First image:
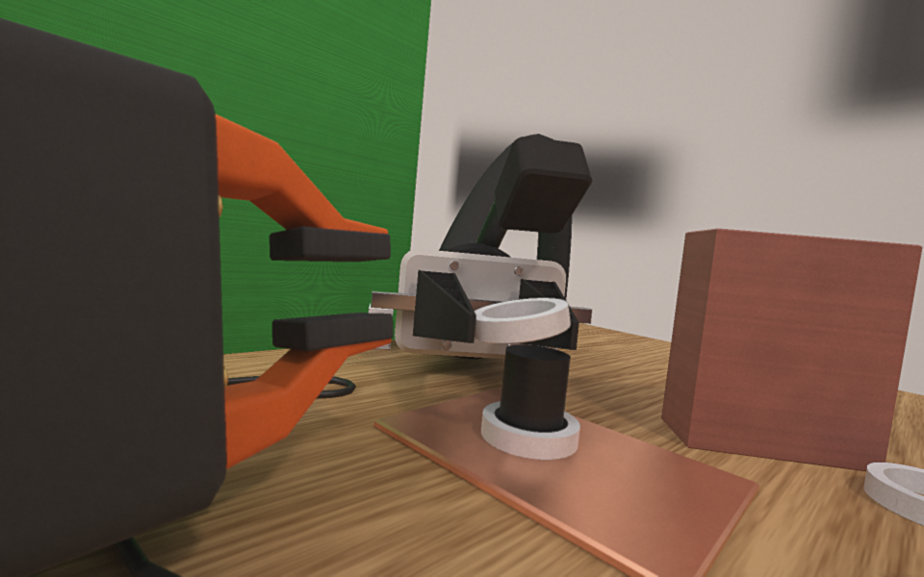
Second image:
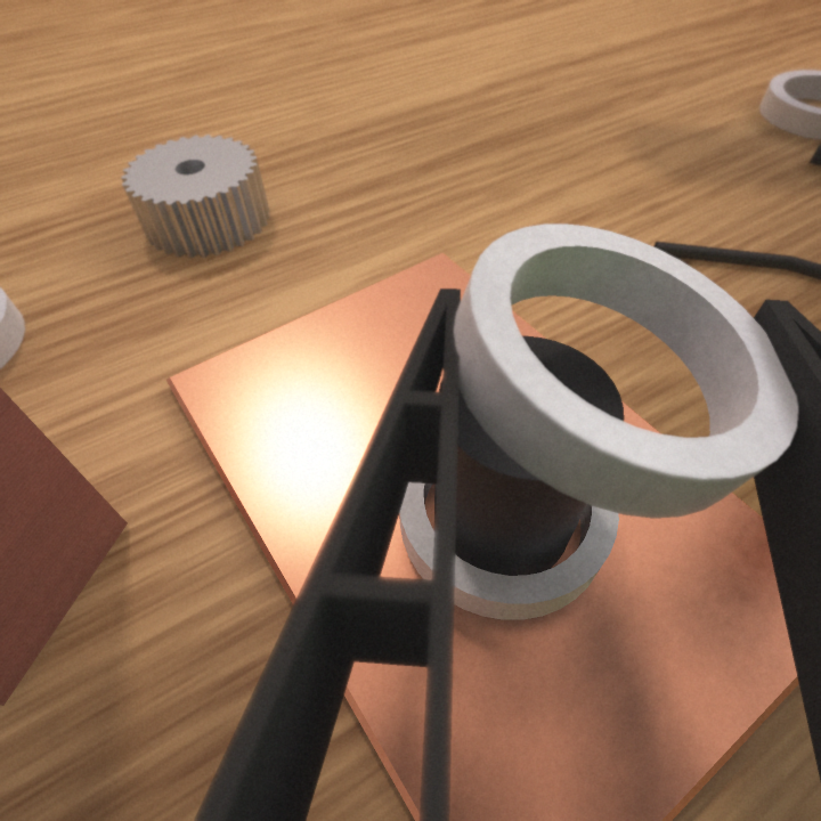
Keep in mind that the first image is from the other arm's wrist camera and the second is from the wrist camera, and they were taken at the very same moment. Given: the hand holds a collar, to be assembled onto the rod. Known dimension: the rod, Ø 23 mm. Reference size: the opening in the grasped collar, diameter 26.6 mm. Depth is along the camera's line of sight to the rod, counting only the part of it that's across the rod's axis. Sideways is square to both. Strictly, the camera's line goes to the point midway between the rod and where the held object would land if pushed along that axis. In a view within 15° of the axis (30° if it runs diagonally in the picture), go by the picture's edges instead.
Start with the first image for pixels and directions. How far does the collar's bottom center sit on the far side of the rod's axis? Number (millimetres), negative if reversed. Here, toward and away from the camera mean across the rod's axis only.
0.4
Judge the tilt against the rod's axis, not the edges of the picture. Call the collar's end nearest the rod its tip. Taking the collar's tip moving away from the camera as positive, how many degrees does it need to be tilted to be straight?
-6°
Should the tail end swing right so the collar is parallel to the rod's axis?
Yes
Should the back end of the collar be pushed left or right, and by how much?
Right, 13°
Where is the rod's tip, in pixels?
(537, 352)
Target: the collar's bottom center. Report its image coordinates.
(521, 329)
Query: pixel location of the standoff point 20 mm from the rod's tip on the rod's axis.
(543, 297)
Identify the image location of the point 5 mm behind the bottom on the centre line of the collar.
(519, 315)
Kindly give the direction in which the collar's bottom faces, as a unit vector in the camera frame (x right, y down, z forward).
[0.15, 0.98, 0.13]
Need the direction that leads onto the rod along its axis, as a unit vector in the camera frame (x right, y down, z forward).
[-0.09, 0.99, 0.08]
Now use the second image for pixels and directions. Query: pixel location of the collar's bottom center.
(598, 377)
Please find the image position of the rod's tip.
(529, 400)
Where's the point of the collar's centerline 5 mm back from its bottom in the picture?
(621, 346)
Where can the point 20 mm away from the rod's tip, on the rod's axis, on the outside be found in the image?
(560, 271)
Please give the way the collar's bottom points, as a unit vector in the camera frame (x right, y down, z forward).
[-0.23, 0.60, 0.77]
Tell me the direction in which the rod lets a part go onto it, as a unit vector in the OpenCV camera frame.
[0.02, 0.61, 0.79]
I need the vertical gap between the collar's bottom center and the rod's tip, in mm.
7.5 mm
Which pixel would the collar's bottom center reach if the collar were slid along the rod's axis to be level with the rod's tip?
(583, 417)
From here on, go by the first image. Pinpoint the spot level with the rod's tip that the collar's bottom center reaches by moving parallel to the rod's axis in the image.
(519, 349)
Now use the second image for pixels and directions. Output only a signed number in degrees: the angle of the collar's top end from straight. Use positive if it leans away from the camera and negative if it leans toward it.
6
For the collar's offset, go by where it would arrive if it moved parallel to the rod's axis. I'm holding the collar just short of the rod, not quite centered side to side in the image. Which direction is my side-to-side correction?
Leftward.
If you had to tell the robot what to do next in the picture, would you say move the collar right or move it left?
I'd say move it left.
